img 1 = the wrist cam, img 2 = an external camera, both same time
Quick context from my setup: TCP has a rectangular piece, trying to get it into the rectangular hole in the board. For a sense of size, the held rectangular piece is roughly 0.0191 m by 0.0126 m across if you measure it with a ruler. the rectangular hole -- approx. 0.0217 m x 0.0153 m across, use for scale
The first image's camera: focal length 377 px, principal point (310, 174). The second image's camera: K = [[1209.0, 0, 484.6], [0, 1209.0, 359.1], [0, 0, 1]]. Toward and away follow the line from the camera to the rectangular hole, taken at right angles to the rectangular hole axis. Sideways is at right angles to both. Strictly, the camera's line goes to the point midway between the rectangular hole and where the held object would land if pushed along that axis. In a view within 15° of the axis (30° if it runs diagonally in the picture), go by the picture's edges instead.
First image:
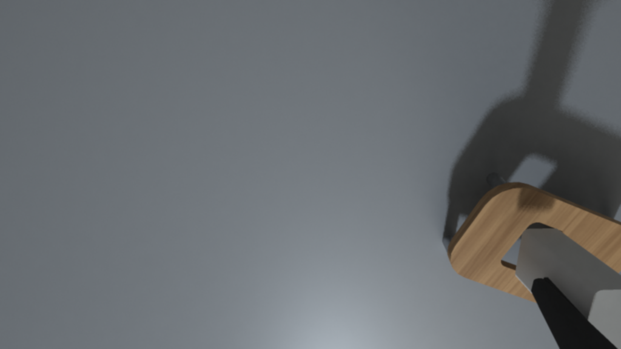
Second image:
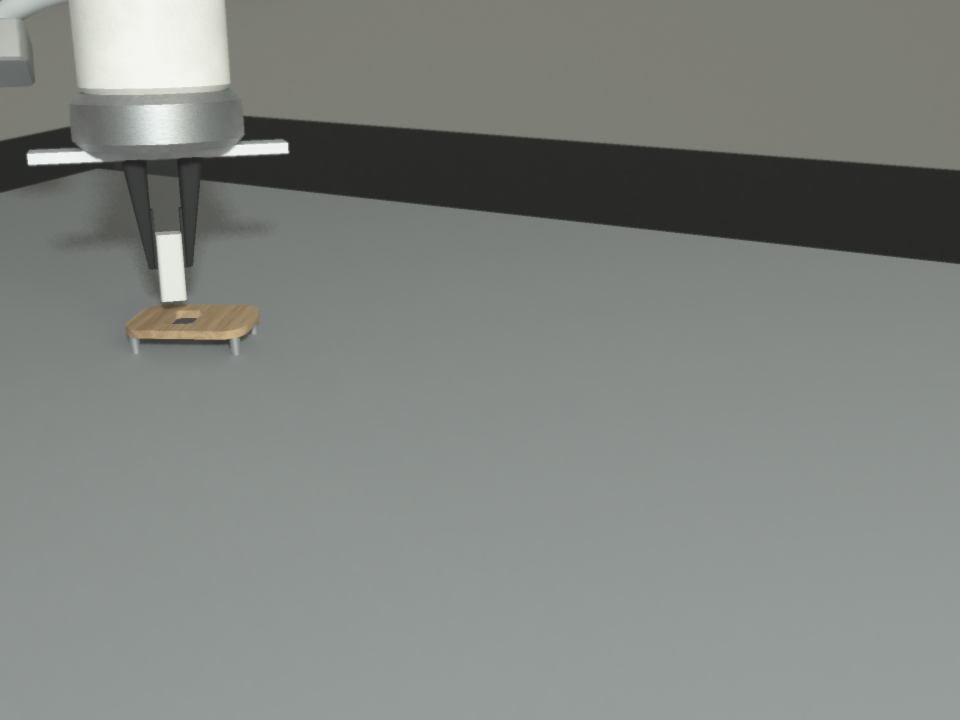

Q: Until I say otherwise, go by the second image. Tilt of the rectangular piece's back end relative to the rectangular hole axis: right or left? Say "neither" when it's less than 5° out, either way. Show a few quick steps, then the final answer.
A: Tip at (173, 298)
30 mm back along its center line: (168, 240)
If it were straight, that would be at (166, 241)
The difference has a component of 1.9 px right
At about 2.04 px/mm, that's 1.9 / 2.04 = 0.9 mm
Its back end leans asin(0.9 / 30) = 2° that way, so its tip points left
So: neither
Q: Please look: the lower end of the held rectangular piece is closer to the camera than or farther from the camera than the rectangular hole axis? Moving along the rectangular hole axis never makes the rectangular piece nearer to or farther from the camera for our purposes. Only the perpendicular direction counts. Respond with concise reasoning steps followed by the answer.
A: The second image: tip at (173, 298), rectangular hole at (184, 317)
The first image: tip at (536, 253), rectangular hole at (532, 249)
Let g be the gap along the axis, d the offset away from the second image's camera, and s the offset to the right in the second image
s ≈ -4.2 mm
In the second image it looks 10.0 mm out along the axis: 0.95 g + 0.3 d = 10.0
In the first image it looks 1.9 mm out along the axis: 0.72 g - 0.51 d + 0.47 s = 1.9
Solving: g = 8.9 mm, d = 5.0 mm
So: farther
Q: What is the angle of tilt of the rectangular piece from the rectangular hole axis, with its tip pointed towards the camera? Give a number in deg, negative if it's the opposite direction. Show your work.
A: Tip at (173, 298)
30 mm back along its center line: (168, 240)
If it were straight, that would be at (166, 241)
The difference has a component of 2.2 px farther from the camera
At about 0.48 px/mm, that's 2.2 / 0.48 = 4.6 mm
Its back end leans asin(4.6 / 30) = 9° that way, so its tip points closer to the camera
So: 9
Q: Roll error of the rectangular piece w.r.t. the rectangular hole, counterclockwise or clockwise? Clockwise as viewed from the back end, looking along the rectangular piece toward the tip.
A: counterclockwise
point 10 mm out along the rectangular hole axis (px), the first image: (546, 267)
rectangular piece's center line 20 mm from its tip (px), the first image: (576, 289)
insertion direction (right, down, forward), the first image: [0.03, -0.46, 0.89]
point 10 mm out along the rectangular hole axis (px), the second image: (181, 298)
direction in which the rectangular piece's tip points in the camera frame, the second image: [0.03, 0.98, 0.20]
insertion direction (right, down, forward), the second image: [0.02, 0.94, 0.35]
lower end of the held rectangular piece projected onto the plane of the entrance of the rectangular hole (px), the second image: (175, 315)
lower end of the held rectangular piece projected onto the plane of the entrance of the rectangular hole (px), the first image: (524, 237)
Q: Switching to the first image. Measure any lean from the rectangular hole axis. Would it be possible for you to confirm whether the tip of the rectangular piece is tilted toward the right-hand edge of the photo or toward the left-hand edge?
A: It is tilted toward the left-hand edge.
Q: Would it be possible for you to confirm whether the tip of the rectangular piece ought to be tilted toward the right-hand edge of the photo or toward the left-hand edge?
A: It ought to be tilted toward the right-hand edge.
